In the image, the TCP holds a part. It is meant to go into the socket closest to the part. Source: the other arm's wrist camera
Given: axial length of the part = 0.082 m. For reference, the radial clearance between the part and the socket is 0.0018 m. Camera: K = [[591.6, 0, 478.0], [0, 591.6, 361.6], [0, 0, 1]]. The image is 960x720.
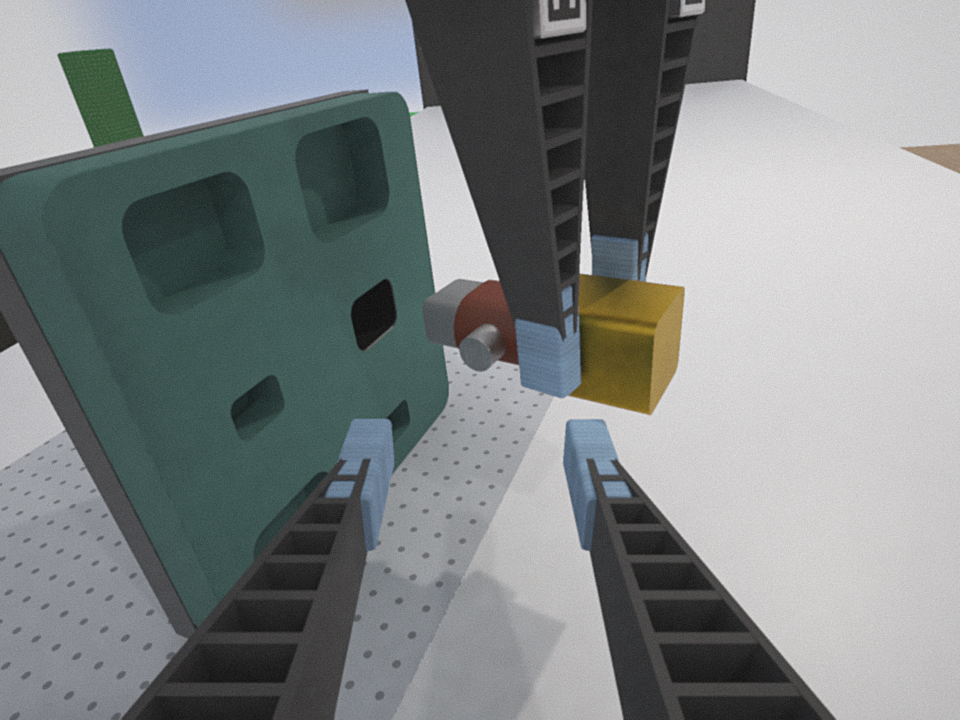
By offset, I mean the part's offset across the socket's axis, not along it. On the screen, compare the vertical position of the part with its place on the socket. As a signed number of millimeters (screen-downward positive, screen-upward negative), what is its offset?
-4.3 mm
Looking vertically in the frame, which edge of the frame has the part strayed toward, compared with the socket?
The top edge
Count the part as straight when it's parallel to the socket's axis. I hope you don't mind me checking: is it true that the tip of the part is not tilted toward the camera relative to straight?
Yes
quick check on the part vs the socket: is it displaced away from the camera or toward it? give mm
toward the camera, 2.1 mm
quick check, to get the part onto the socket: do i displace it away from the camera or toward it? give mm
away from the camera, 2.1 mm
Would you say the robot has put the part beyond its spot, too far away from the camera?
No
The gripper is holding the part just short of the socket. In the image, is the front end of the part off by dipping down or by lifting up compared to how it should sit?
up
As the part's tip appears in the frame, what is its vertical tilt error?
Tip tilted up
